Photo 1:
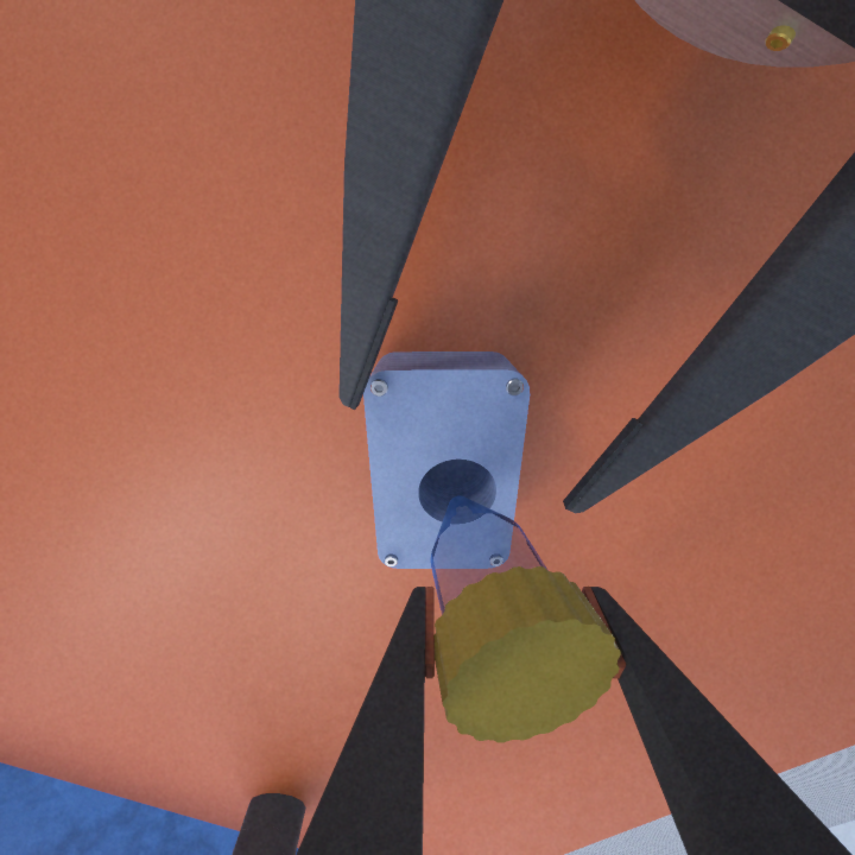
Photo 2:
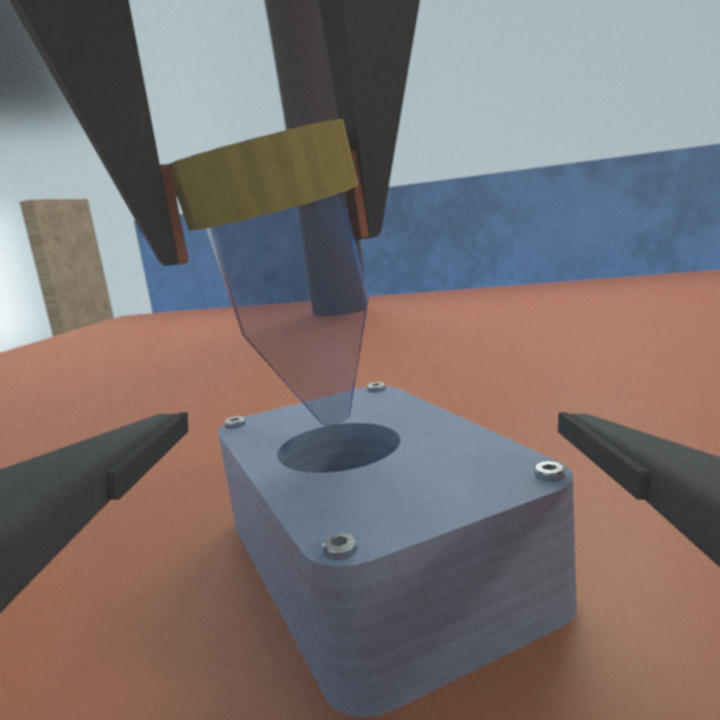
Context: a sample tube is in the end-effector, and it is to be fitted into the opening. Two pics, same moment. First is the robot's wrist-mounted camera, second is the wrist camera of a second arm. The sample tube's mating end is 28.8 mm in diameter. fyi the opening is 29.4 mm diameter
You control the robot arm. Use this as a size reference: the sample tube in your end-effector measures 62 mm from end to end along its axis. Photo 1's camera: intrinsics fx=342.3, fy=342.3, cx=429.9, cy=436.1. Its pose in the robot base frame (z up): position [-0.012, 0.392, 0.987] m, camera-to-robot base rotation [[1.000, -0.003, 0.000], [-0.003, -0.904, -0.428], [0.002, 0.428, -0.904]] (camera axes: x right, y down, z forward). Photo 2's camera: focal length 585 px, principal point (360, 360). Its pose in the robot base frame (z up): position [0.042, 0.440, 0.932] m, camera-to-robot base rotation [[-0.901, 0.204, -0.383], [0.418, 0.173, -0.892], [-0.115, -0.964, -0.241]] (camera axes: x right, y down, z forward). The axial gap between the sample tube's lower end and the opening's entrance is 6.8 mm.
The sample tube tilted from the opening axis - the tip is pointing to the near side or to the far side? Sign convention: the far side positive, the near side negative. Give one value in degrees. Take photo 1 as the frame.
+1
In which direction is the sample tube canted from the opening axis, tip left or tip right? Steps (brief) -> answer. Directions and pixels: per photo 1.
Tip at (458, 504)
50 mm back along its center line: (510, 629)
If it were straight, that would be at (475, 637)
The difference has a component of 36.0 px right
At about 4.43 px/mm, that's 36.0 / 4.43 = 8.1 mm
Its tail end leans asin(8.1 / 50) = 9° that way, so its tip points left
=> Left
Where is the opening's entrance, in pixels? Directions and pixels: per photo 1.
(457, 493)
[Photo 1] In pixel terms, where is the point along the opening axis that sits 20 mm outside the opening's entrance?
(461, 528)
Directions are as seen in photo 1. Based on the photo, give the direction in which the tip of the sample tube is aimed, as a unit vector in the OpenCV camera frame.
[-0.16, -0.38, 0.91]
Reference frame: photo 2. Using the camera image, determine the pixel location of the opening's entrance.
(338, 445)
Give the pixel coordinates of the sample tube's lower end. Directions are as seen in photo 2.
(335, 418)
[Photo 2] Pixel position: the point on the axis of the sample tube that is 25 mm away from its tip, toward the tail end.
(306, 318)
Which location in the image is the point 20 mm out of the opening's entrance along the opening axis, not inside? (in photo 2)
(327, 364)
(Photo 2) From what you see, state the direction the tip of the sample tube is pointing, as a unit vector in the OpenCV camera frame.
[0.24, 0.91, 0.33]
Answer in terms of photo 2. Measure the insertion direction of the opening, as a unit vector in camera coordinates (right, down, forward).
[0.12, 0.96, 0.24]
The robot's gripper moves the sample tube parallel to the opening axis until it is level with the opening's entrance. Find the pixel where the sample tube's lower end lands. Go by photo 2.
(338, 445)
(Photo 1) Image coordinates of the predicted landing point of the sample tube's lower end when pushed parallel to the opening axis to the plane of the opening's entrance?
(457, 493)
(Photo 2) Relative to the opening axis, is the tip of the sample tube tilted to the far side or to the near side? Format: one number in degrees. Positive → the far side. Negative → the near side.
+5
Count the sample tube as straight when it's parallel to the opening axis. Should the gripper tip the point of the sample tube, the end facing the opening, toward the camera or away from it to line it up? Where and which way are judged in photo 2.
Toward the camera
